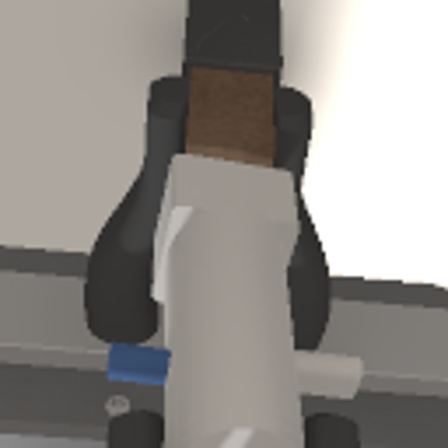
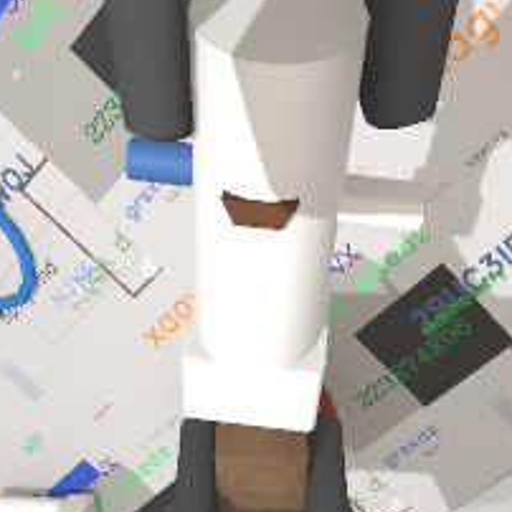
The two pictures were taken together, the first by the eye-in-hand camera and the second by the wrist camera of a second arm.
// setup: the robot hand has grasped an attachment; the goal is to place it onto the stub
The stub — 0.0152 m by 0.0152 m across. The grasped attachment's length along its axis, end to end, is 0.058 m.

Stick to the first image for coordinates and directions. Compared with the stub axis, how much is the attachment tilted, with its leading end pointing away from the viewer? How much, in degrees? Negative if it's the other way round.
1.6
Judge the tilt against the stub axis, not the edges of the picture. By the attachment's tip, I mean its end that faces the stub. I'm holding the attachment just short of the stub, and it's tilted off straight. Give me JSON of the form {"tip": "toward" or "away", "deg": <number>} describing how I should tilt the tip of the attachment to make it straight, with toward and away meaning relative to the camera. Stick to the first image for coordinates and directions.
{"tip": "toward", "deg": 1.6}
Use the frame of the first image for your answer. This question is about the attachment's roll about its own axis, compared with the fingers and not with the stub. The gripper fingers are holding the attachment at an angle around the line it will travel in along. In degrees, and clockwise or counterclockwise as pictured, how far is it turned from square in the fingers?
12.0 degrees, clockwise
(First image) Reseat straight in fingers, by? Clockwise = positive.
-12.0°
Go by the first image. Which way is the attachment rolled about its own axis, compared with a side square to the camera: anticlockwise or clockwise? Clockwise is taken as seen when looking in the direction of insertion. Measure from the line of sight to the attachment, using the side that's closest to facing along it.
clockwise
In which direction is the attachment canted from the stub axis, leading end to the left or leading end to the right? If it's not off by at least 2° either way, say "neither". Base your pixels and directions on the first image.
left
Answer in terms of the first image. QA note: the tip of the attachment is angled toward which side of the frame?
Left
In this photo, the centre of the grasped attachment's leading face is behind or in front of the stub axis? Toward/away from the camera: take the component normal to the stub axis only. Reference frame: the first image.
in front
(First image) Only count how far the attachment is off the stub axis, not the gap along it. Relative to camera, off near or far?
Near
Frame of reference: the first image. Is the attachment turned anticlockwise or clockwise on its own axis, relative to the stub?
clockwise
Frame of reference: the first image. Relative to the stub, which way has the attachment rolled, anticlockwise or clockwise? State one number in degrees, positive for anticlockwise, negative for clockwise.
-6.6
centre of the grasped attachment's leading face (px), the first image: (221, 209)
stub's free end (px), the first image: (226, 183)
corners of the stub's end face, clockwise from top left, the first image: (186, 144), (274, 153), (263, 220), (180, 213)
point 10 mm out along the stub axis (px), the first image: (225, 220)
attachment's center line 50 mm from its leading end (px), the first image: (233, 437)
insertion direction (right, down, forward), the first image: [-0.01, -0.74, 0.67]
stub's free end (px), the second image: (261, 418)
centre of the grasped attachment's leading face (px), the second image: (256, 376)
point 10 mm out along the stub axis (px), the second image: (261, 382)
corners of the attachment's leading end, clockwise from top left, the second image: (204, 324), (322, 338), (314, 433), (182, 418)
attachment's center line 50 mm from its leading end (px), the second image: (274, 85)
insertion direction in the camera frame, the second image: [0.00, 0.64, 0.77]
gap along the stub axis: 9 mm
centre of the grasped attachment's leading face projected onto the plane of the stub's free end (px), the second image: (256, 410)
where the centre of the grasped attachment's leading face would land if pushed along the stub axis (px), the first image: (222, 175)
